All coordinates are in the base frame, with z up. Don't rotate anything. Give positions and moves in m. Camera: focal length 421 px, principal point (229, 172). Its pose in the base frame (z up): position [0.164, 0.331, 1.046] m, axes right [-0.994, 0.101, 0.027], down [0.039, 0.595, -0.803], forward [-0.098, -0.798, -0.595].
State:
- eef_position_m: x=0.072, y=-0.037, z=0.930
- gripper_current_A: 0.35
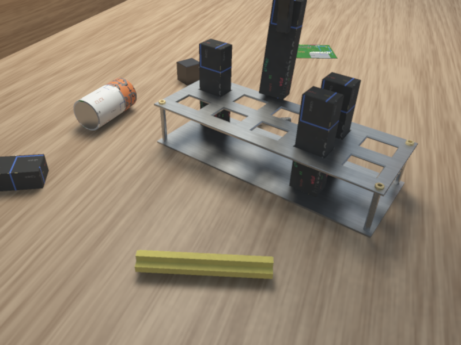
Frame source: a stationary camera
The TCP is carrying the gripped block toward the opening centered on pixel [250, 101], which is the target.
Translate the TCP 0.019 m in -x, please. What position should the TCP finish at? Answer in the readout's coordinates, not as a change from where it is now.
x=0.053, y=-0.037, z=0.930
